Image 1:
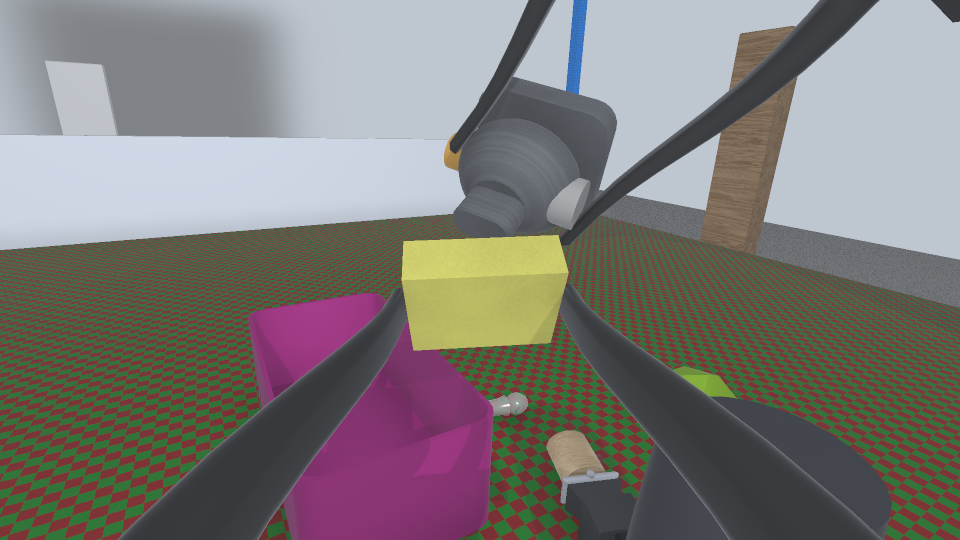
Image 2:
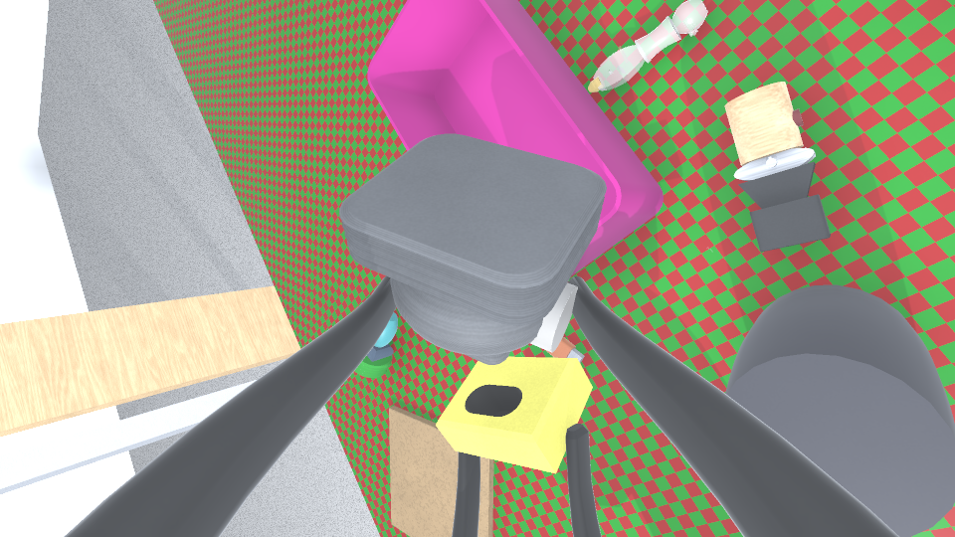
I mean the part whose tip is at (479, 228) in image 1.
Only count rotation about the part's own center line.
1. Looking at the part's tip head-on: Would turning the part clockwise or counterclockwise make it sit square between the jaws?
Clockwise

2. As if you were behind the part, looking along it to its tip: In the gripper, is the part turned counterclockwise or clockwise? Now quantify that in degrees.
Clockwise, 28°

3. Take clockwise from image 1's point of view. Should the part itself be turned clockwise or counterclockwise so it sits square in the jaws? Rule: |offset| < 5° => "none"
Clockwise

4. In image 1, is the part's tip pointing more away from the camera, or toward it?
Toward

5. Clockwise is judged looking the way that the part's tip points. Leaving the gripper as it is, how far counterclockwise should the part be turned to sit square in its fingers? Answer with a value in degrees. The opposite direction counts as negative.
28
